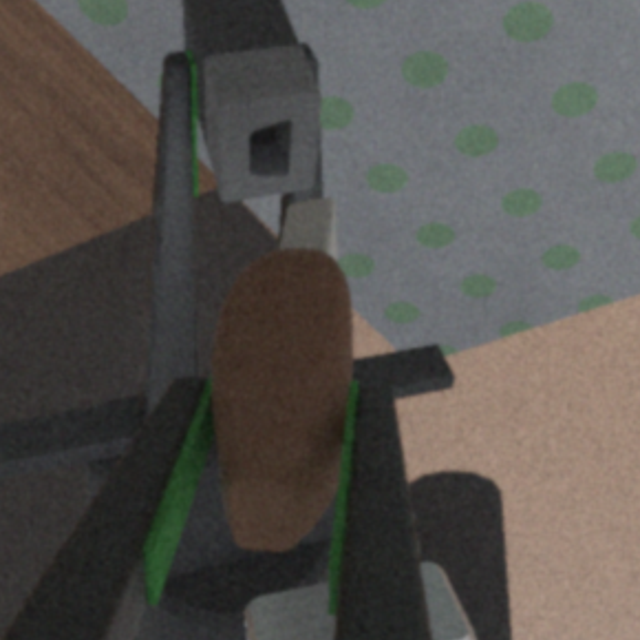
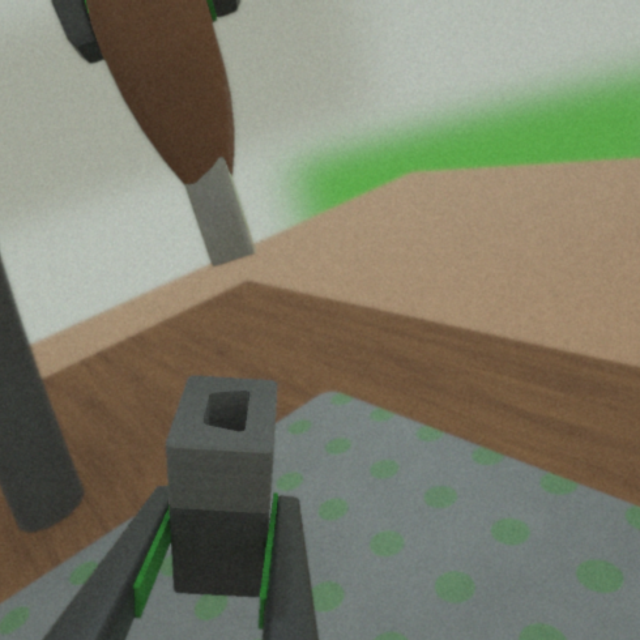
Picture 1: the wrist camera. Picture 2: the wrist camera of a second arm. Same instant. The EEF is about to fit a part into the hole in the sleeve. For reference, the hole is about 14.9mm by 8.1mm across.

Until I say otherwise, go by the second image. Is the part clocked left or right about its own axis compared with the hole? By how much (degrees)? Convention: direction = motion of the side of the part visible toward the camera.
3° right
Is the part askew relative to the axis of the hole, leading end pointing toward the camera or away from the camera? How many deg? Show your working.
If it were straight, the part would be seen about 73° from end-on
It's seen about 91° from end-on
Its tail end leans 91 - 73 = 18° away from the camera, so its leading end points toward the camera
Final answer: 18° toward
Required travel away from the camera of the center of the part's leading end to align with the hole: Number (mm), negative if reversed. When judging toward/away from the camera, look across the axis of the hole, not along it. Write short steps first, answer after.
The second image: leading end at [235, 260], hole at [227, 408]
The first image: leading end at [312, 232], hole at [270, 151]
Let g be the gap along the axis, d the offset away from the second image's camera, and s the offset to the right in the second image
s ≈ 1.1 mm
In the second image it looks 26.8 mm out along the axis: 0.85 g + 0.53 d = 26.8
In the first image it looks 15.0 mm out along the axis: 0.73 g - 0.68 d + 0.12 s = 15.0
Solving: g = 27.1 mm, d = 7.2 mm
Final answer: -7.2
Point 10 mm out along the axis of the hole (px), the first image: [283, 188]
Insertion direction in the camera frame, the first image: [-0.30, -0.72, 0.63]
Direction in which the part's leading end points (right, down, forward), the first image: [0.05, -0.52, 0.85]
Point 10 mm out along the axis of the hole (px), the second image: [227, 363]
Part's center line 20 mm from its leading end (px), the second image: [197, 146]
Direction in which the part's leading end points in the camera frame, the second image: [0.30, 0.92, 0.23]
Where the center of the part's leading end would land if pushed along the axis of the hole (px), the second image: [232, 390]
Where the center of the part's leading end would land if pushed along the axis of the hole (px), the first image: [273, 122]
